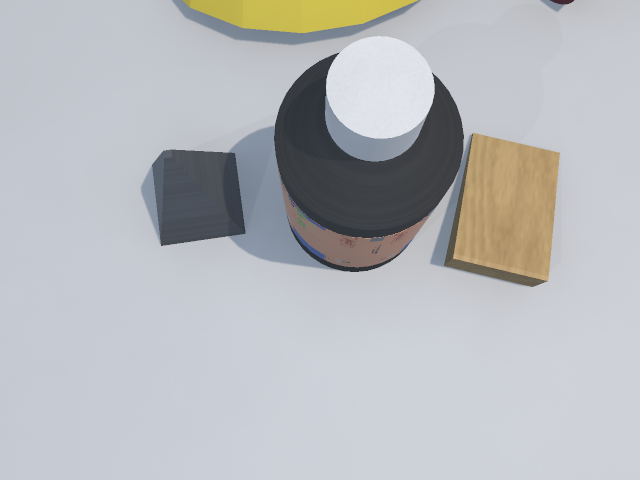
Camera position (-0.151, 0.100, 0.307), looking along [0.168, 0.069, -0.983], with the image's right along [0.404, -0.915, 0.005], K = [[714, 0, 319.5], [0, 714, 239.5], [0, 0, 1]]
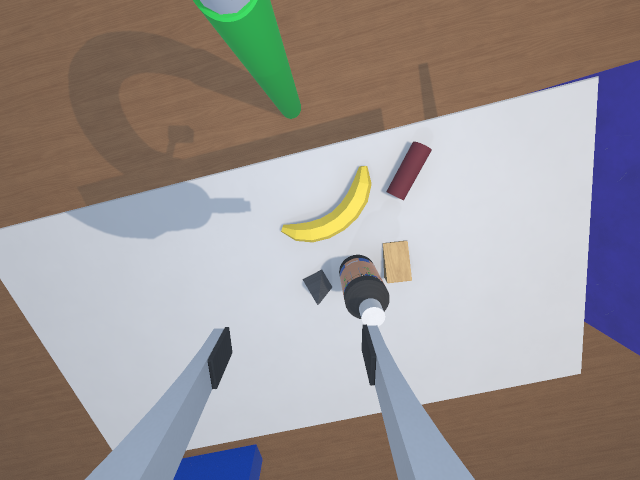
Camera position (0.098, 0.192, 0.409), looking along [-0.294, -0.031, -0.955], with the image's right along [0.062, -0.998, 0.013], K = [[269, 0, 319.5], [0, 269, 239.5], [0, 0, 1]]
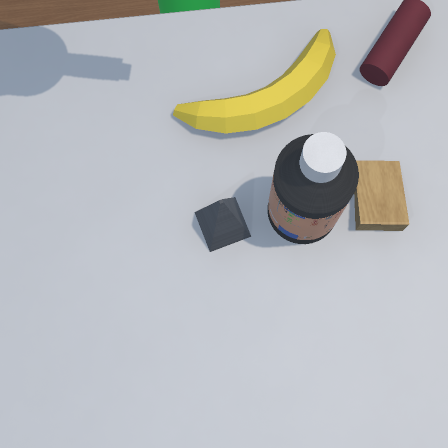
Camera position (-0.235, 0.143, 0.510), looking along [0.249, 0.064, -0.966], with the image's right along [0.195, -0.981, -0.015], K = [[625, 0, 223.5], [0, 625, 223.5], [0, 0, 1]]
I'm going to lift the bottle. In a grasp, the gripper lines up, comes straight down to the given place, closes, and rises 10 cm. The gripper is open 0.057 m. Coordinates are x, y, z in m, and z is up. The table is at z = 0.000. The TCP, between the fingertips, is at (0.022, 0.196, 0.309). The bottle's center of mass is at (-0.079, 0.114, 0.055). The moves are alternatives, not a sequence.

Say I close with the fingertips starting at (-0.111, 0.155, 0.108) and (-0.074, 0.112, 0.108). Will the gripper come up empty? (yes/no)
yes

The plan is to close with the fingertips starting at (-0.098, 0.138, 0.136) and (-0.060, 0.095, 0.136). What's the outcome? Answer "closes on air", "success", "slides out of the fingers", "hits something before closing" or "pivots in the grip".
closes on air

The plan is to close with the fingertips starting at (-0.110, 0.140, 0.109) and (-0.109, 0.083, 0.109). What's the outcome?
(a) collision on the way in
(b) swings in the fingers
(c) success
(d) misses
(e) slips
d

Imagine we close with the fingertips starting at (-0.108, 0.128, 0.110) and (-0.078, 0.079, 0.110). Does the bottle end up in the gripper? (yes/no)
no

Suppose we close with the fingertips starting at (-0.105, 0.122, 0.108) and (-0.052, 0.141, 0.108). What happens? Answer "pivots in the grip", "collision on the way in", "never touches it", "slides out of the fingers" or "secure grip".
slides out of the fingers

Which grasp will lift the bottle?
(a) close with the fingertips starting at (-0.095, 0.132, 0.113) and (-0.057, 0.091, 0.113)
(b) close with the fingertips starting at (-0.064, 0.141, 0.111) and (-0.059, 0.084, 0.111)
(a)

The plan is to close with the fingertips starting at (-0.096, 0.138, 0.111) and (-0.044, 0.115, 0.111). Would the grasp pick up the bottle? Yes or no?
No

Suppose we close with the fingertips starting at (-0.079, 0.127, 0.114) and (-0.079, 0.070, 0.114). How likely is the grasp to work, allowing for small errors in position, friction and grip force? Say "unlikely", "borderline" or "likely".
borderline
